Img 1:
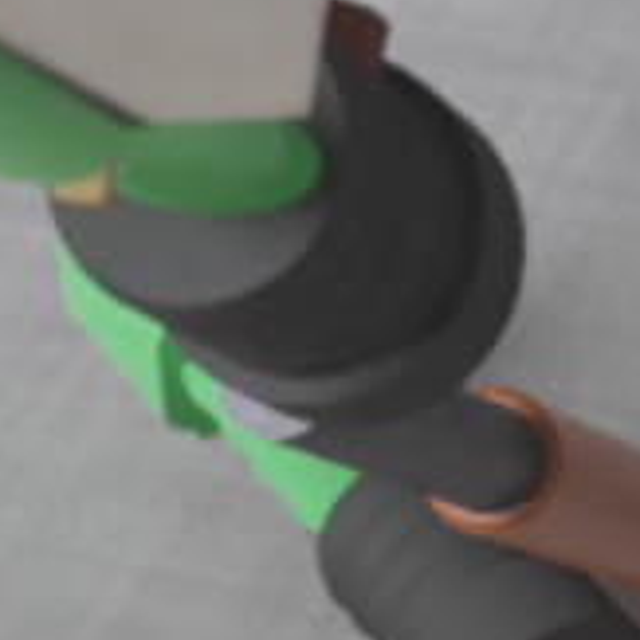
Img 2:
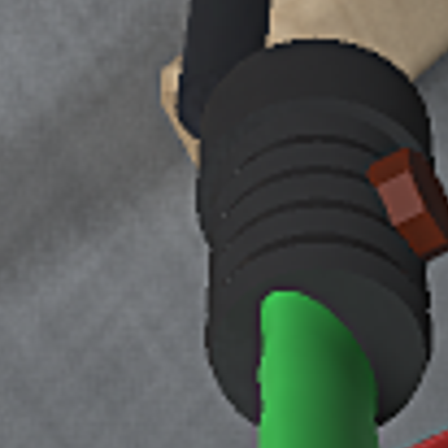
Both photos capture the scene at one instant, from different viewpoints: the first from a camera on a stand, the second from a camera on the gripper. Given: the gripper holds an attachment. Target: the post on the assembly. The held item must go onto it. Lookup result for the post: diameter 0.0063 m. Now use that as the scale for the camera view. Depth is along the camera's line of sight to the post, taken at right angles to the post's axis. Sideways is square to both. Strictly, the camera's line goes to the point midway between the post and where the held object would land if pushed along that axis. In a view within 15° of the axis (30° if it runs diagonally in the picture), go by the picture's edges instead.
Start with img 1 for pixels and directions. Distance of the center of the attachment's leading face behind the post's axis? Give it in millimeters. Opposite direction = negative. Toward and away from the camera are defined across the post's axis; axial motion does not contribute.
-2.4
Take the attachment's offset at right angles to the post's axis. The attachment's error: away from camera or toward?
Toward the camera.
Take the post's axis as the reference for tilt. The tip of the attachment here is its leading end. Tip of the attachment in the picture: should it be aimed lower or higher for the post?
higher
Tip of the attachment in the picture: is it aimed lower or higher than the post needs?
lower
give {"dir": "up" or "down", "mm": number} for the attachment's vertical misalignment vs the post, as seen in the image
{"dir": "up", "mm": 6.7}
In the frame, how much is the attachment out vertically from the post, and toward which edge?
6.7 mm, toward the top edge
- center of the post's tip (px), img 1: [275, 373]
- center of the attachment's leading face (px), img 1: [356, 254]
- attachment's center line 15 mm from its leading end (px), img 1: [263, 194]
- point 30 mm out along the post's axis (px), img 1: [46, 281]
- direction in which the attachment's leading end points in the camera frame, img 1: [0.25, 0.16, 0.95]
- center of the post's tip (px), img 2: [218, 107]
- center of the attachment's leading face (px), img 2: [315, 136]
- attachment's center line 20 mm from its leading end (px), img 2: [318, 307]
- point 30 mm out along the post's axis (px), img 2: [188, 366]
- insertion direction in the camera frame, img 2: [0.04, -0.39, 0.92]
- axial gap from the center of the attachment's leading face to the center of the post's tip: 3.2 mm
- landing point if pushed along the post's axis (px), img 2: [316, 112]
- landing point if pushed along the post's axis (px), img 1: [376, 265]
